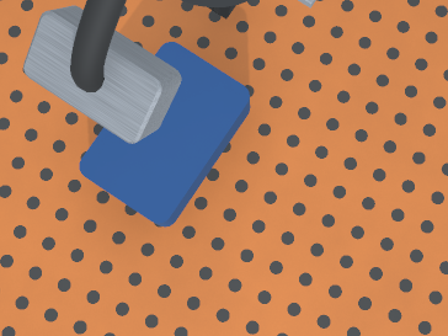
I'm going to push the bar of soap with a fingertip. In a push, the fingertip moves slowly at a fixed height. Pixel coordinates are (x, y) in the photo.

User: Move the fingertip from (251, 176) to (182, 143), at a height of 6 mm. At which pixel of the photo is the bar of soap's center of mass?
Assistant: (168, 135)

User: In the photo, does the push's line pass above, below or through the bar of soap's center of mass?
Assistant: Through it

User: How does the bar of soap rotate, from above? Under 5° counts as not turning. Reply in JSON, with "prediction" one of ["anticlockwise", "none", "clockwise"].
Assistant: {"prediction": "none"}
